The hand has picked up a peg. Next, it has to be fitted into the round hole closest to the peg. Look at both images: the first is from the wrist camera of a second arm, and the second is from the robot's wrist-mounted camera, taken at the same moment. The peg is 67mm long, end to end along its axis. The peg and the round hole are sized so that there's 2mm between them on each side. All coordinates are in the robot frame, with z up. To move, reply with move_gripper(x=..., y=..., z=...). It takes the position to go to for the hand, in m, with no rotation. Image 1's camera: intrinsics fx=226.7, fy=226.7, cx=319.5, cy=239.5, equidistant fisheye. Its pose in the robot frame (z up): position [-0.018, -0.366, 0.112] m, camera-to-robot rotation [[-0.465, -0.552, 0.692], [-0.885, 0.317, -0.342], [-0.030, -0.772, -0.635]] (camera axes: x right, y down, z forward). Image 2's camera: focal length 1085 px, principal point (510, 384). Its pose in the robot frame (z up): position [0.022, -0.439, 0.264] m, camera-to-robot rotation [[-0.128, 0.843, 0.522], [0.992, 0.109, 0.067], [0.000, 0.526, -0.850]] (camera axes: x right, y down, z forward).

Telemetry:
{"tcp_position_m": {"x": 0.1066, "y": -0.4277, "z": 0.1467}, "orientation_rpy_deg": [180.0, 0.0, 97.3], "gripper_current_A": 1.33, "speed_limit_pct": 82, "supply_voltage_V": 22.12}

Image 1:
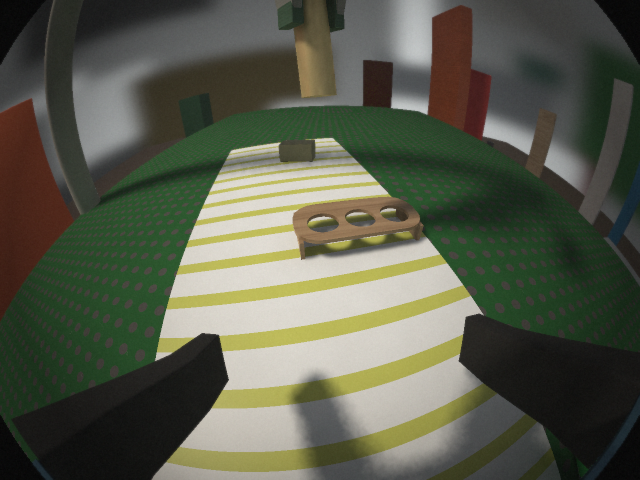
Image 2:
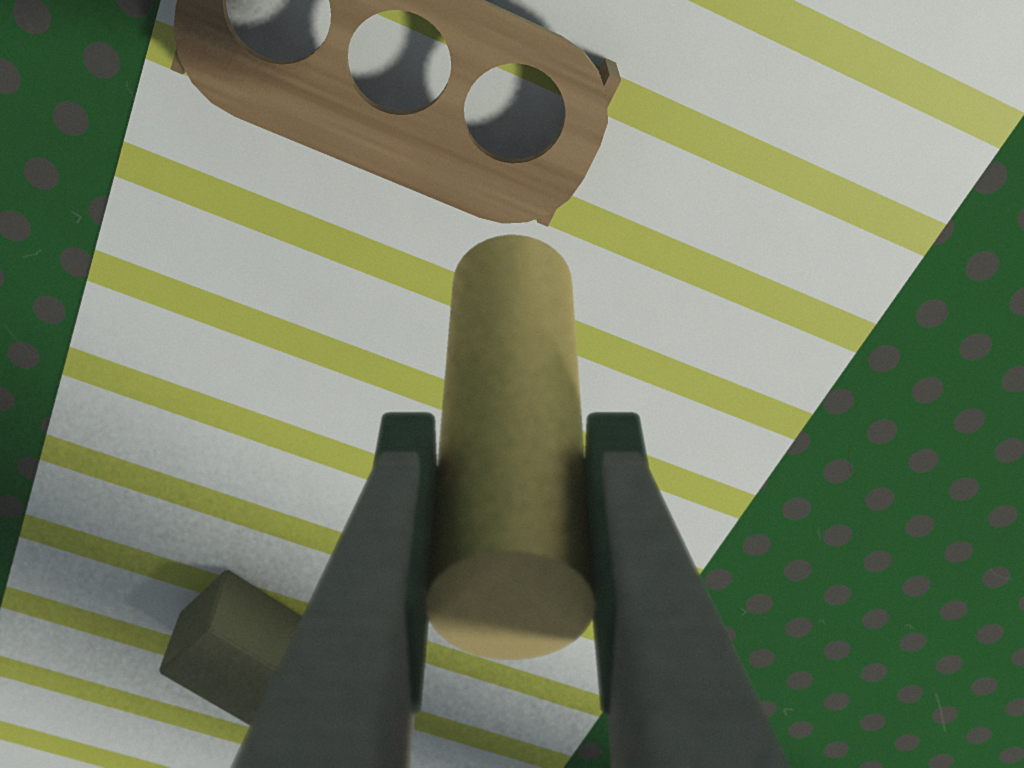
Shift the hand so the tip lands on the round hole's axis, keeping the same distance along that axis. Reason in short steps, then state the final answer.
Now at {"x": 0.1066, "y": -0.4277, "z": 0.1467}
Move by {"x": -0.0009, "y": 0.0005, "z": 0.0000}
x: 0.1066 - 0.0009 = 0.1057
y: -0.4277 + 0.0005 = -0.4272
z: 0.1467 + 0.0000 = 0.1467
Answer: move_gripper(x=0.1057, y=-0.4272, z=0.1467)
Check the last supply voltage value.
22.12 V
